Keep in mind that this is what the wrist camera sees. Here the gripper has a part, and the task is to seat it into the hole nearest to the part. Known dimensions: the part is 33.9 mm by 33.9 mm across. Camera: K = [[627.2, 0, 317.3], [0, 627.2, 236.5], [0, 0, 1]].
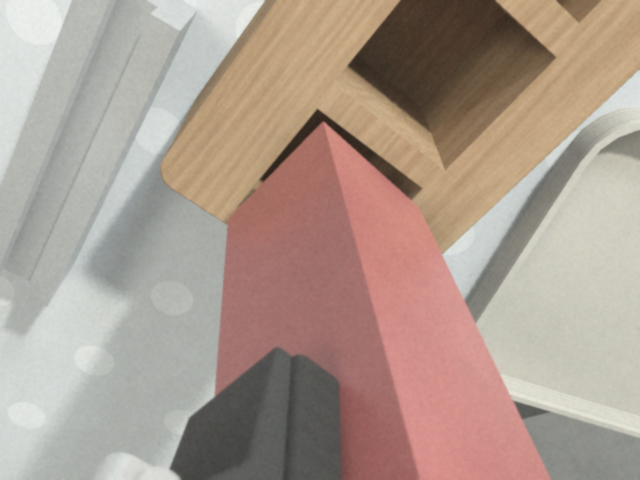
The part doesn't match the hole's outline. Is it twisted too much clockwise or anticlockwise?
clockwise
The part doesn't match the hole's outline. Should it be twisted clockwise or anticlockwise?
anticlockwise
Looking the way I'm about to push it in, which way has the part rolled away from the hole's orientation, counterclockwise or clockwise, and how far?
Clockwise, 6°.
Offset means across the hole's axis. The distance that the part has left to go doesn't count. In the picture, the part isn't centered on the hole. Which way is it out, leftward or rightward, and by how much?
Leftward, 1.0 mm
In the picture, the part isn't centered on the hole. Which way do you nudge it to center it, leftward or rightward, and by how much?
Rightward, 1.0 mm
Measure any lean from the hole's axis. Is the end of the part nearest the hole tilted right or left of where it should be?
left
